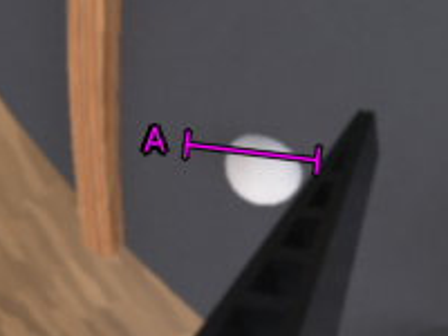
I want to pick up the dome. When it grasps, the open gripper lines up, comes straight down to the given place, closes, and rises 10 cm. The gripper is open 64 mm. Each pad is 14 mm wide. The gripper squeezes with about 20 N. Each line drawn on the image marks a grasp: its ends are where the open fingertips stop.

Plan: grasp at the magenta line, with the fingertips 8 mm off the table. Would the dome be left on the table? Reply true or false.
true
